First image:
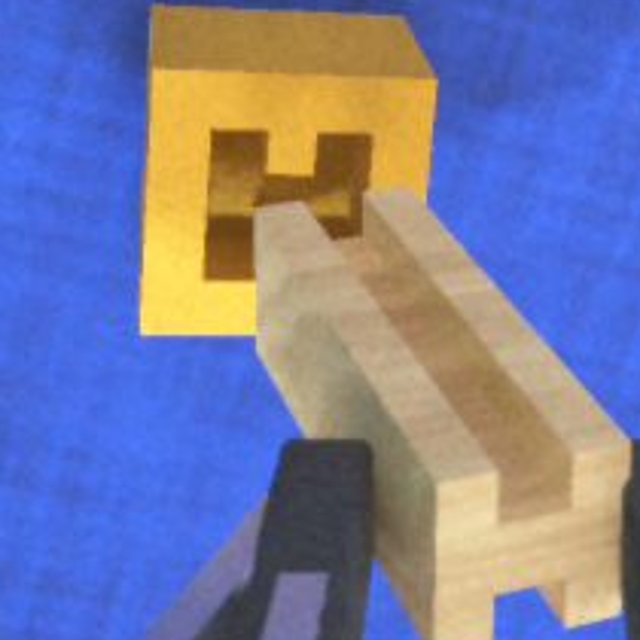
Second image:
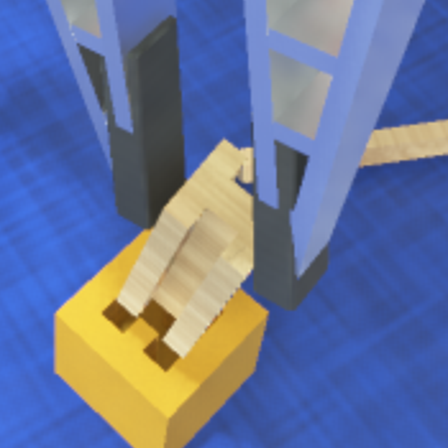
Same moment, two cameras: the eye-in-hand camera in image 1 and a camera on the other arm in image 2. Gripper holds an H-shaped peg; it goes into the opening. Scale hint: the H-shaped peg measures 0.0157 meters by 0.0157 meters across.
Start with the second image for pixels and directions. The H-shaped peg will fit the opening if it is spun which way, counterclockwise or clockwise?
clockwise

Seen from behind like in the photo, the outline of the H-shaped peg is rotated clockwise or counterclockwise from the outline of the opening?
counterclockwise

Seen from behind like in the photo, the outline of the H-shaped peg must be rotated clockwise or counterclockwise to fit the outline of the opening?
clockwise

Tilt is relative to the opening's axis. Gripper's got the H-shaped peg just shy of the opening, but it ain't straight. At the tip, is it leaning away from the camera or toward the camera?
Away

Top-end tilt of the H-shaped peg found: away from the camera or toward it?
The top end is tilted 9.9° toward the camera.

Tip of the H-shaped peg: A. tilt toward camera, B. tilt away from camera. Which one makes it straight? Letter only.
A

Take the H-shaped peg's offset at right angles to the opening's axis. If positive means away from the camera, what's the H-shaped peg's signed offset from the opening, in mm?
-3 mm

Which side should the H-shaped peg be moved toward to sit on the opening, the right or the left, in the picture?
left

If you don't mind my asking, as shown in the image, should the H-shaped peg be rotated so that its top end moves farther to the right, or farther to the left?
Its top end should move 8.2° farther to the left.

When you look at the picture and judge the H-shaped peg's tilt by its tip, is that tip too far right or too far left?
The tip is too far left.
